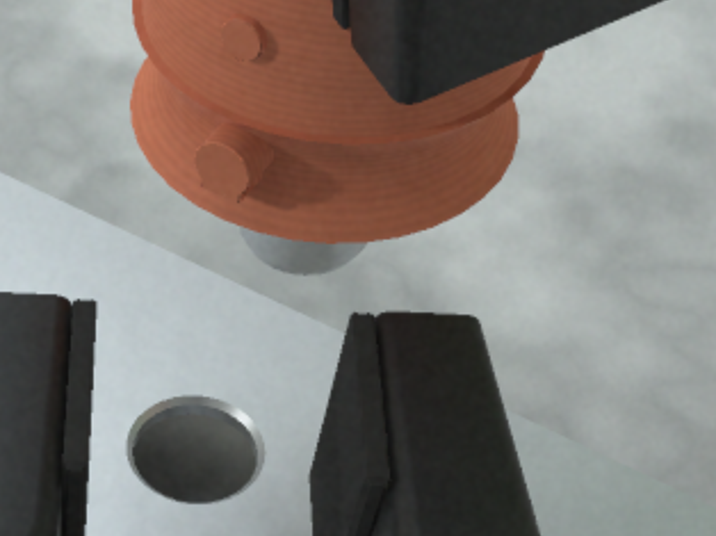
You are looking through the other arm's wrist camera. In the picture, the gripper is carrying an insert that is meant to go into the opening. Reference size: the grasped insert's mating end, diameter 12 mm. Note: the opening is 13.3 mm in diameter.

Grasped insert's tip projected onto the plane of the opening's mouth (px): (266, 438)
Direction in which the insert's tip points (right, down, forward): [0.02, 0.58, 0.81]
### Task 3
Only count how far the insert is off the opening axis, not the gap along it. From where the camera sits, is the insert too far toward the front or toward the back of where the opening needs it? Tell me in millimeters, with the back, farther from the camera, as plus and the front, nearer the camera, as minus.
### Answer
+2.8 mm
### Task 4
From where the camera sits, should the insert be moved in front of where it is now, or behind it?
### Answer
in front
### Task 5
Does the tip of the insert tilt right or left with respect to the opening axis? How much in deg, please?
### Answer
Right, 1°
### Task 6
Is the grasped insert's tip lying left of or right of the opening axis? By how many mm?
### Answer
Right, 7.2 mm
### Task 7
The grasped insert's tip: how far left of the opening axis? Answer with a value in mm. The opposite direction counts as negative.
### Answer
-7.2
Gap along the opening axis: 29.4 mm
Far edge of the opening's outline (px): (203, 401)
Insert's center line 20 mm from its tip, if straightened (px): (336, 44)
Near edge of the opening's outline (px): (187, 498)
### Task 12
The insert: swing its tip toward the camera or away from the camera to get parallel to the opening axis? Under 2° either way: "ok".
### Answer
ok
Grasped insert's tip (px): (302, 233)
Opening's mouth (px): (195, 448)
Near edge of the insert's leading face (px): (297, 274)
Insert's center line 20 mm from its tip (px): (332, 45)
